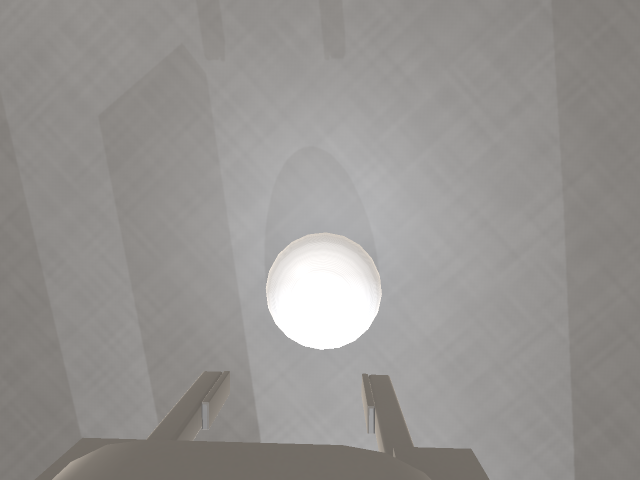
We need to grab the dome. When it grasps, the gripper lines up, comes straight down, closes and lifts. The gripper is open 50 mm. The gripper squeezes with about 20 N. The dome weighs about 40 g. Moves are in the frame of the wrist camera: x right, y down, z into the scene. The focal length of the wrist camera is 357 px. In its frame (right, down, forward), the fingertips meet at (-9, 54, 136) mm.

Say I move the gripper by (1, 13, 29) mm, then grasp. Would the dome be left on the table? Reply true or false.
true
